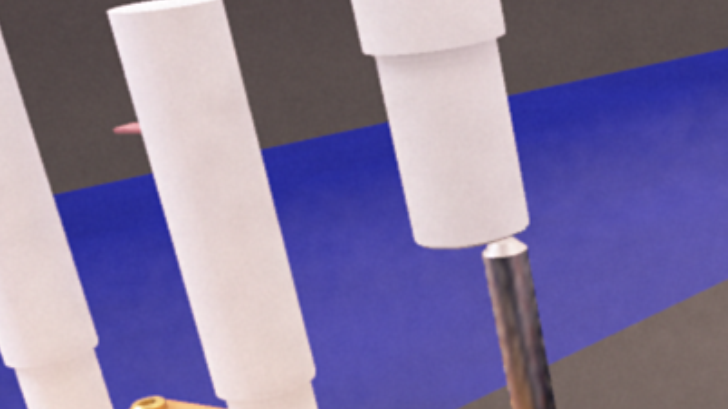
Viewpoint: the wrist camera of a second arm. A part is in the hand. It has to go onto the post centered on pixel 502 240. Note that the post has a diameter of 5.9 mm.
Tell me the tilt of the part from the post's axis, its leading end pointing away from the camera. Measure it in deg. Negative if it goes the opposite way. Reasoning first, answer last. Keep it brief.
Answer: If it were straight, the part would be seen about 75° from end-on
It's seen about 75° from end-on
Its back end leans 75 - 75 = 0°
Answer: 0
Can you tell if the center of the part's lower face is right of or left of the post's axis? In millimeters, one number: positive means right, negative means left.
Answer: -3.3
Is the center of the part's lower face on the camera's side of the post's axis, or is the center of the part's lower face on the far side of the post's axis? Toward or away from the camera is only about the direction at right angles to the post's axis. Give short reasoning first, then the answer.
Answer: Leading end at (472, 232), post at (502, 240)
Gap along the axis ≈ 8.1 mm
Pushed straight on, it lands at (486, 300)
Its miss has a component of 55.9 px towards the camera
Scale that way ≈ 2.27 px/mm
Offset = 55.9 / 2.27 = 24.6 mm
Answer: camera's side
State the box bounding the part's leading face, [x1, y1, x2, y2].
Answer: [416, 215, 529, 249]
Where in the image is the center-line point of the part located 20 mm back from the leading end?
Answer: (437, 52)
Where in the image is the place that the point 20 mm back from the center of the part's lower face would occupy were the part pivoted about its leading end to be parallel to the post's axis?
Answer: (437, 52)
